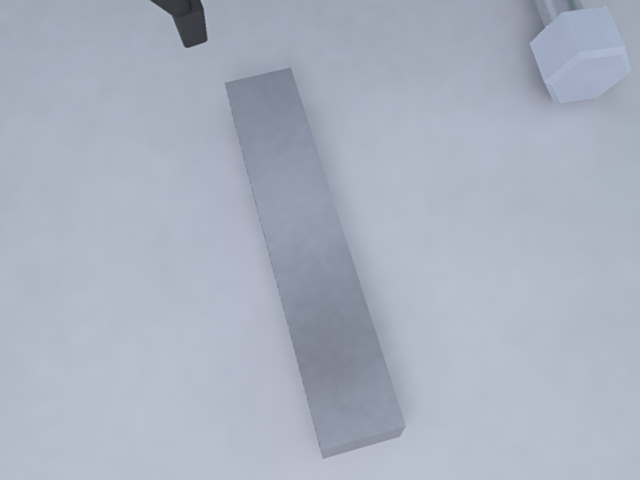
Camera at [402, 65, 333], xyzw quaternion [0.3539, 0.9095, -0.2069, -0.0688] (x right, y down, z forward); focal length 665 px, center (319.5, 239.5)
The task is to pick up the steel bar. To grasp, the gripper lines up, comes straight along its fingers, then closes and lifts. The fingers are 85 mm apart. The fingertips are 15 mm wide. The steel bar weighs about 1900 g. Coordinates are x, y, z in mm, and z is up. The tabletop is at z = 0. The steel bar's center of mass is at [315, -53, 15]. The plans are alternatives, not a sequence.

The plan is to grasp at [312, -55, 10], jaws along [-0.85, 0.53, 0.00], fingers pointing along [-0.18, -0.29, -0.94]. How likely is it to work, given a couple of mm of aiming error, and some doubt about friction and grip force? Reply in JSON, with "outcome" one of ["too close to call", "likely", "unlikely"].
{"outcome": "too close to call"}

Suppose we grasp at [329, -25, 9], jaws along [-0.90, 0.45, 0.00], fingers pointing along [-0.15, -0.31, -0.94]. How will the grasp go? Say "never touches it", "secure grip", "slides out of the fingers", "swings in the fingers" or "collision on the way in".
swings in the fingers

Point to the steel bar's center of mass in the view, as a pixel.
[305, 245]
